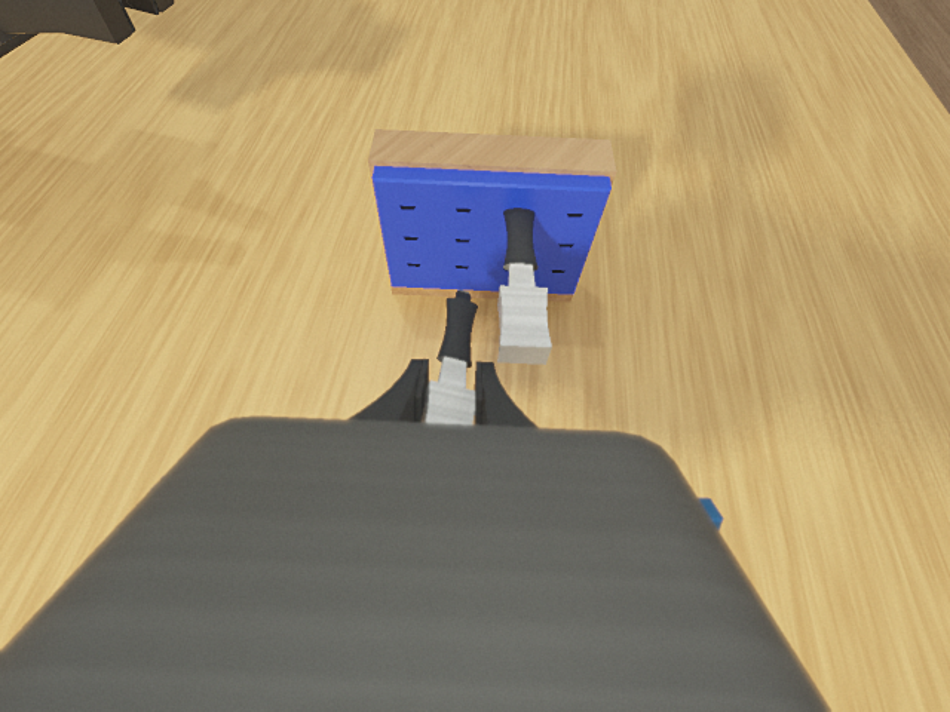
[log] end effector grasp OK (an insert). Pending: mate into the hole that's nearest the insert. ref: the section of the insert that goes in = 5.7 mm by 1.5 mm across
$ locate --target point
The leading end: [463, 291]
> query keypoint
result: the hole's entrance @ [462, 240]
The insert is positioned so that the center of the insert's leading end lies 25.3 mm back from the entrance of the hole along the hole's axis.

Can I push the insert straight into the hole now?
No. Swing the insert's back end 3° to the right and 7° away from the viewer, pivoting on its leading end. Twist it 15° anticlockwise, as seen from its back end. Move the insert 1 mm to the left and 1 mm away from the viewer. Then guide it straight in.
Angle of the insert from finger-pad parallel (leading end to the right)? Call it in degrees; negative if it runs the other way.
3
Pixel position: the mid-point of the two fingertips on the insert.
[452, 371]
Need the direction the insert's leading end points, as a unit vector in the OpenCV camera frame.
[0.09, -0.78, 0.62]
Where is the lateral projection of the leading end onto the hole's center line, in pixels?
[459, 292]
